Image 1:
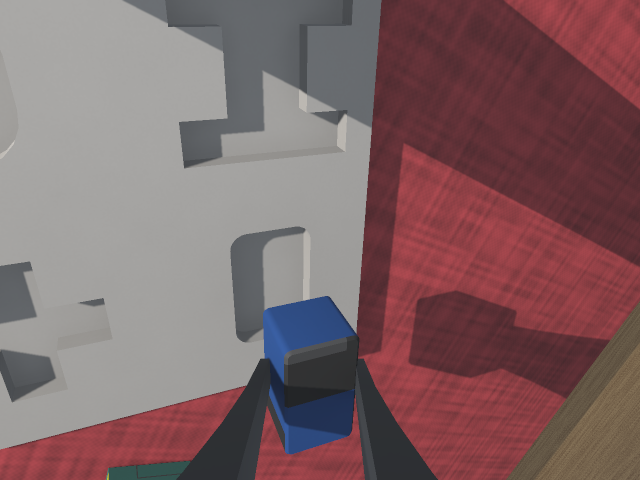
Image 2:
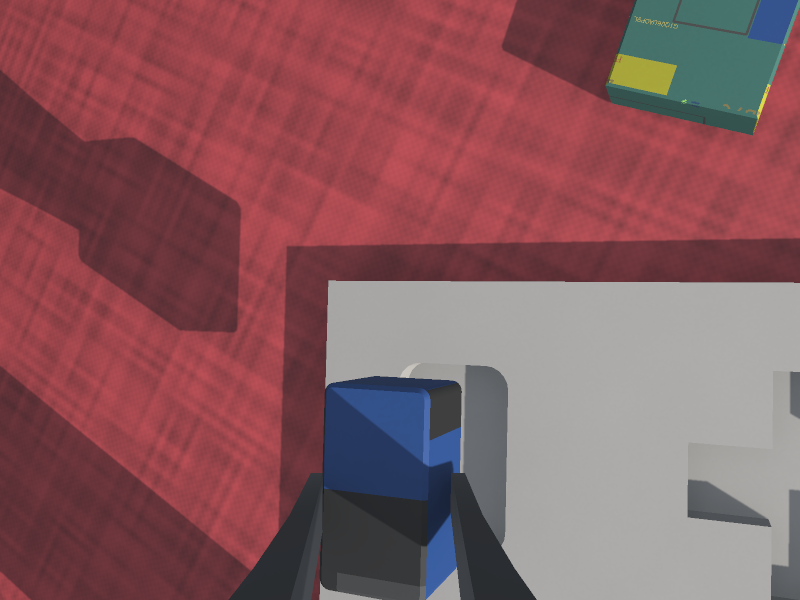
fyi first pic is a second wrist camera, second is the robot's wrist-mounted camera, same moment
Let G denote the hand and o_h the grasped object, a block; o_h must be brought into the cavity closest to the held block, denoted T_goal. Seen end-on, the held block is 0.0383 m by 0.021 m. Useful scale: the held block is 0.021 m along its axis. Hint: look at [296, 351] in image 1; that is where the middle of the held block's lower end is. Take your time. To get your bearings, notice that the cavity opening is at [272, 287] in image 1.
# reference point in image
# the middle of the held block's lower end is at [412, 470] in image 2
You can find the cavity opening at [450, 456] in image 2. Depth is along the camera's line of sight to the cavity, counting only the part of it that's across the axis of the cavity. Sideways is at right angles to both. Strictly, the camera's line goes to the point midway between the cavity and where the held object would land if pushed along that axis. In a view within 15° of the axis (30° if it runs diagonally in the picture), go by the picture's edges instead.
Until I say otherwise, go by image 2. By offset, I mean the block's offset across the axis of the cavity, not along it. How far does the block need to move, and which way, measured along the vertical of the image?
1.2 mm toward the bottom
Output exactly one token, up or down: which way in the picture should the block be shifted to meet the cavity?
down
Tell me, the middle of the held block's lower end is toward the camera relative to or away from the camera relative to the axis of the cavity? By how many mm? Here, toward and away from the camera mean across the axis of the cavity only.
3.2 mm toward
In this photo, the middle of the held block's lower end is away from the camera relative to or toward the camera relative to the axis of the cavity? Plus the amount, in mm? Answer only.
3.2 mm toward
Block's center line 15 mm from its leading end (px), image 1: [314, 385]
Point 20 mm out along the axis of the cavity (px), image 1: [290, 319]
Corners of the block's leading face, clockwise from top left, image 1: [264, 309], [327, 296], [324, 387], [268, 403]
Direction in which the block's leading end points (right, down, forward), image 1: [-0.37, -0.45, 0.81]
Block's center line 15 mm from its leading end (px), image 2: [383, 485]
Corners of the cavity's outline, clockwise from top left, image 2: [399, 361], [508, 367], [504, 557], [394, 541]
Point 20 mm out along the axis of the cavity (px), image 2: [422, 471]
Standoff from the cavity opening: 32.5 mm
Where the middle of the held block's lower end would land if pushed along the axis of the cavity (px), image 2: [458, 446]
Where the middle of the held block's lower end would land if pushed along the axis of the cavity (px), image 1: [267, 294]
